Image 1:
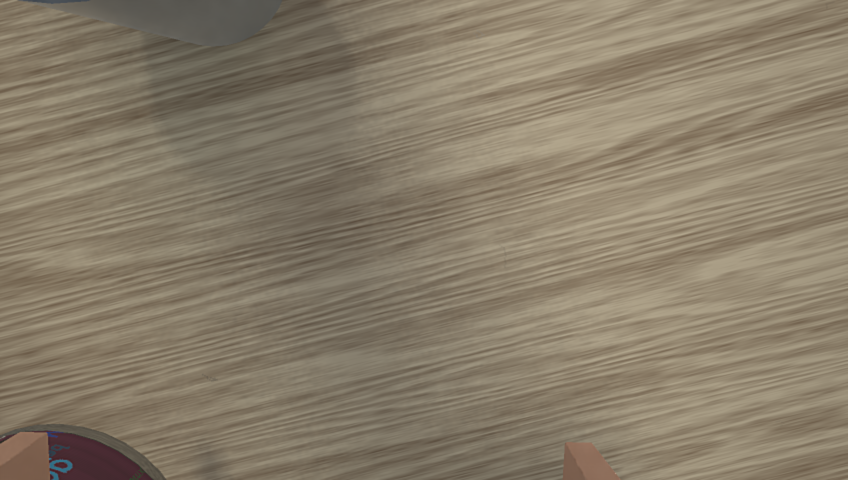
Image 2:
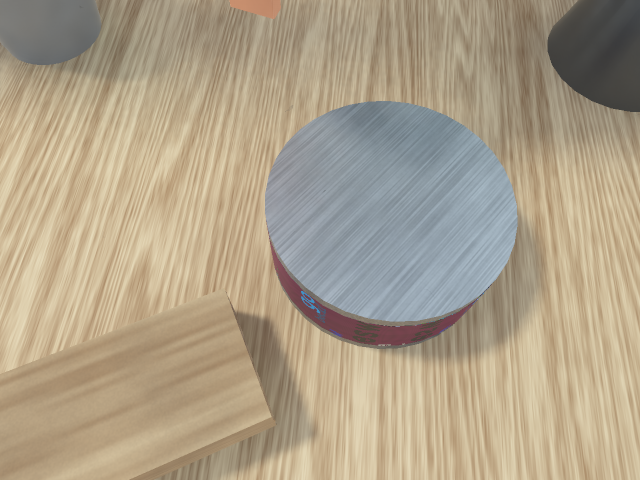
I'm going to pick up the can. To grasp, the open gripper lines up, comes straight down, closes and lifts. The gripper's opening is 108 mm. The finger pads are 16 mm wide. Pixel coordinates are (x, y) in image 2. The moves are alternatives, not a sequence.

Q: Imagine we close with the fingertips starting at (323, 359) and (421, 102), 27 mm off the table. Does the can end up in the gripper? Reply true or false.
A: true

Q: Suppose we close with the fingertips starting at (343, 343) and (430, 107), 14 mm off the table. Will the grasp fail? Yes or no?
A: No

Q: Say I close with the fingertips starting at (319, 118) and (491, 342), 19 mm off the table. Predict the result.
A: It's held firmly, and lifts cleanly.

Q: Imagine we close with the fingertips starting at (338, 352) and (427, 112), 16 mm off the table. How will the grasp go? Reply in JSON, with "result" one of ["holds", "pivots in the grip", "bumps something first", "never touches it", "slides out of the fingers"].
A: {"result": "holds"}

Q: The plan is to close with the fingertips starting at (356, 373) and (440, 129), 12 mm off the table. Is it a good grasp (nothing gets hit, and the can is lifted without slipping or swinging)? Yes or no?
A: Yes

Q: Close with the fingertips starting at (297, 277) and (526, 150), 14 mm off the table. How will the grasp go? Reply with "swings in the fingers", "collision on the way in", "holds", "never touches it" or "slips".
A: collision on the way in

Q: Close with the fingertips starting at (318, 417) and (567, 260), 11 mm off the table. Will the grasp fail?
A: Yes.

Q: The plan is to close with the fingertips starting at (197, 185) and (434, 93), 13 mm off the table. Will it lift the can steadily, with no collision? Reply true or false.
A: false

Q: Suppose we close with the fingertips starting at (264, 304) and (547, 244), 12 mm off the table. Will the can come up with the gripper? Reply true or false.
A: true
